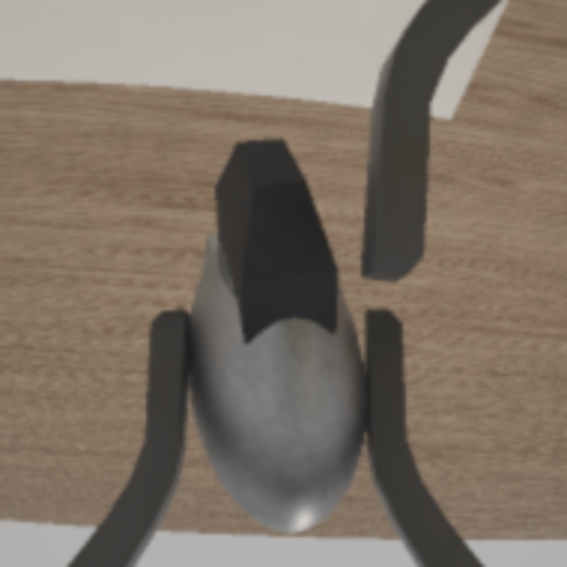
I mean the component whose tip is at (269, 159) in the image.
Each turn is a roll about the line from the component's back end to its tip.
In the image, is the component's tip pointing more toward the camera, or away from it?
Toward

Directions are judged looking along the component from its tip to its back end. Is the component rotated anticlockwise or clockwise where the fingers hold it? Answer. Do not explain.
Anticlockwise

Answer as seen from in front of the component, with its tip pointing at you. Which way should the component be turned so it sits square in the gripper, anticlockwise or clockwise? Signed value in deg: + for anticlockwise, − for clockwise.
-12

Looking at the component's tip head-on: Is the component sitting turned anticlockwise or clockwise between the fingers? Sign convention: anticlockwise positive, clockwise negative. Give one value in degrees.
12

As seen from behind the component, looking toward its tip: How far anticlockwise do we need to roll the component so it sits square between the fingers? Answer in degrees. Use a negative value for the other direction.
12
